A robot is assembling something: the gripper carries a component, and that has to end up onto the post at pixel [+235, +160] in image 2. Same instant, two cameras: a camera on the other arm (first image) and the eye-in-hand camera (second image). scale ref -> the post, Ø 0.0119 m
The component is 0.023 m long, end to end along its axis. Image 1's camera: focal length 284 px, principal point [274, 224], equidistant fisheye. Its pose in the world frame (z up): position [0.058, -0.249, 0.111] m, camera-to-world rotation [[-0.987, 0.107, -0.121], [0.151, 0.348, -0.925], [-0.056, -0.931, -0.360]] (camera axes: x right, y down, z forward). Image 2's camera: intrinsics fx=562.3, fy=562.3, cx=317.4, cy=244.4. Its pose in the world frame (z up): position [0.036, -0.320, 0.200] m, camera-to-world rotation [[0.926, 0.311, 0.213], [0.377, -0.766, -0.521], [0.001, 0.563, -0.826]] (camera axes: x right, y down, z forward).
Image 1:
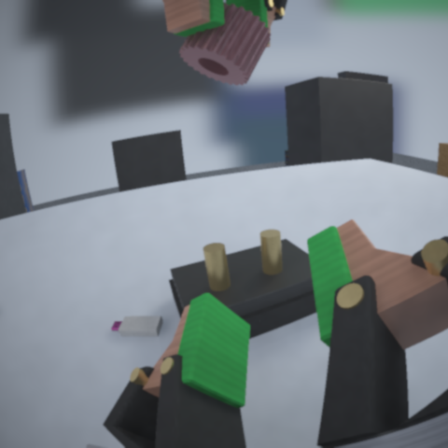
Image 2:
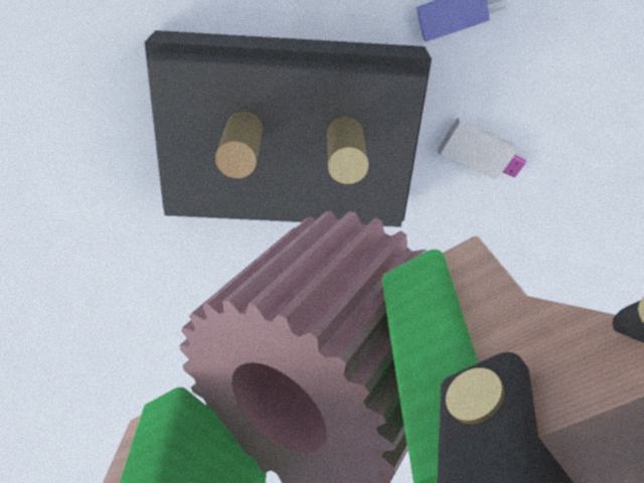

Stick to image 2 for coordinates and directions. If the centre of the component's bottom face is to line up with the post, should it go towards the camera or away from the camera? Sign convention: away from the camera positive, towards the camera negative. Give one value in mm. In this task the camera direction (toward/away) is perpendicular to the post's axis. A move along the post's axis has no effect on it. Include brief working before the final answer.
Image 2: leading end at [363, 304], post at [235, 160]
Image 1: leading end at [213, 66], post at [270, 233]
Let g be the gap along the axis, d the offset away from image 2's camera, and s the offset to the right in image 2
s ≈ 28.3 mm
In image 2 it looks 15.3 mm out along the axis: 0.45 g + 0.88 d - 0.16 s = 15.3
In image 1 it looks 68.0 mm out along the axis: 0.92 g + 0.36 d - 0.14 s = 68.0
Solving: g = 86.8 mm, d = -21.8 mm
=> 21.8

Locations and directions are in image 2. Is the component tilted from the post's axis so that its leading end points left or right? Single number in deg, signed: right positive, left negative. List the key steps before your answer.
Leading end at [363, 304]
20 mm back along its center line: [289, 394]
If it were straight, that would be at [374, 413]
The difference has a component of 83.7 px left
At about 8.11 px/mm, that's 83.7 / 8.11 = 10.3 mm
Its back end leans asin(10.3 / 20) = 31° that way, so its leading end points right
=> 31

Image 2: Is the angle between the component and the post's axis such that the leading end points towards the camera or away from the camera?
Towards

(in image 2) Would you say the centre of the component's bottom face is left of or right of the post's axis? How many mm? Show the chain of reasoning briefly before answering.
Leading end at [363, 304], post at [235, 160]
Gap along the axis ≈ 86.6 mm
Pushed straight on, it lands at [342, 101]
Its miss has a component of 99.2 px right
Scale that way ≈ 3.51 px/mm
Offset = 99.2 / 3.51 = 28.3 mm
=> 28.3 mm right
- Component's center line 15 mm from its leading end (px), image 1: [229, 38]
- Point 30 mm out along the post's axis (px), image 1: [266, 181]
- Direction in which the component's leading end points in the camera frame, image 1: [-0.40, 0.92, 0.07]
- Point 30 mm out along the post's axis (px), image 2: [221, 212]
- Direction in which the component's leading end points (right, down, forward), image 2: [0.52, -0.48, 0.70]
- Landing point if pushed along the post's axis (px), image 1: [232, 260]

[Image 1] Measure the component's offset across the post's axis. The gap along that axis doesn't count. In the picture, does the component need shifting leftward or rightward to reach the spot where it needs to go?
It needs shifting rightward.

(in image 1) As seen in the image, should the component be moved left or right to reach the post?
Right
